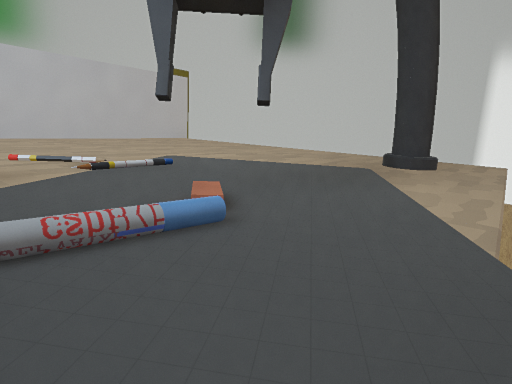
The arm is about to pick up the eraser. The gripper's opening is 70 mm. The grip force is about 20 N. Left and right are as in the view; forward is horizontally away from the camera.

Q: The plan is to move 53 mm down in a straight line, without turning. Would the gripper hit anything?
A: No.
